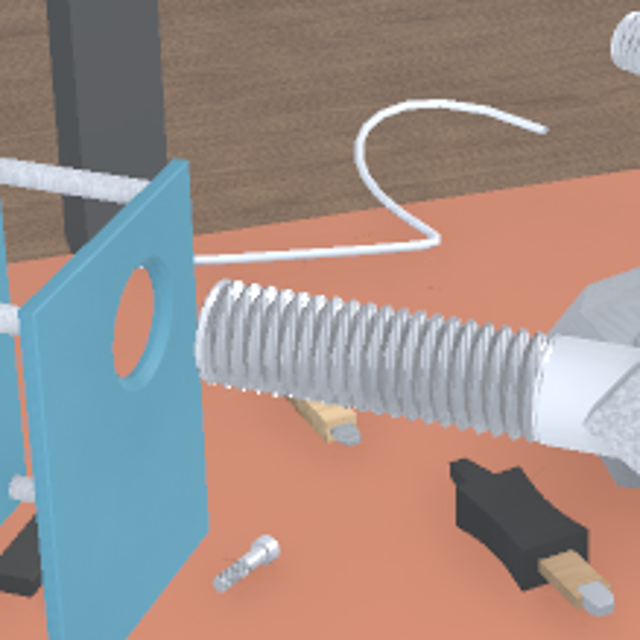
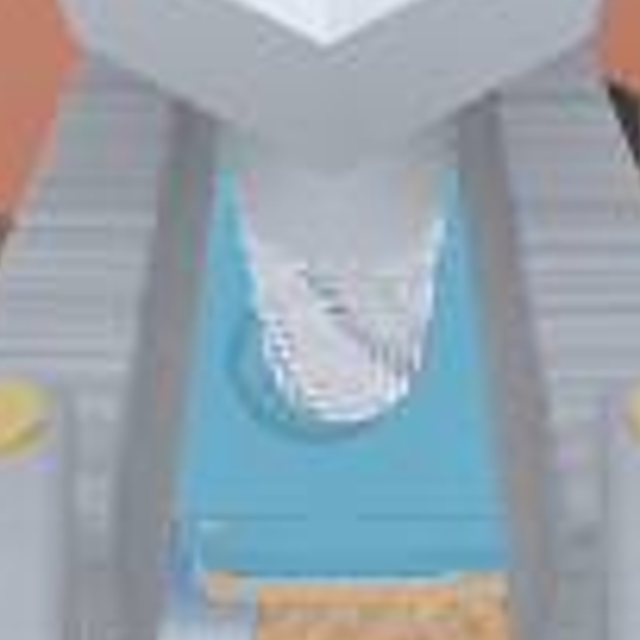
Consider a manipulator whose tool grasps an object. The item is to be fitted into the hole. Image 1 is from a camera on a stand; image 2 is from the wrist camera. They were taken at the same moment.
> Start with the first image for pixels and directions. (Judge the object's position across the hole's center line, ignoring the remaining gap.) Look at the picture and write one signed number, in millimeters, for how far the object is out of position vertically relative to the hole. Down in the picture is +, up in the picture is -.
-1.1 mm
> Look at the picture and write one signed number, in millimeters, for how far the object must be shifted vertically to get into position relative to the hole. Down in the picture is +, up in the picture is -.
+1.1 mm
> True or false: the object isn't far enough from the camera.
True
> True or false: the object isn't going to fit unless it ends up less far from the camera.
False
